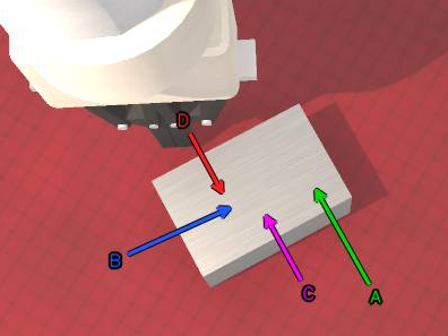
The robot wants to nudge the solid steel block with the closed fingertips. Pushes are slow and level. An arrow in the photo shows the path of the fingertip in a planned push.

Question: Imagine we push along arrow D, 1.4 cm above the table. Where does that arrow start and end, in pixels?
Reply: From (190, 134) to (221, 191)

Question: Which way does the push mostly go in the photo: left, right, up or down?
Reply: down

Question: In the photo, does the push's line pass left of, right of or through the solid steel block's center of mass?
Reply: Left of it

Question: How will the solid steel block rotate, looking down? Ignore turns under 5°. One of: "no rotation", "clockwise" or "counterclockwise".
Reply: counterclockwise
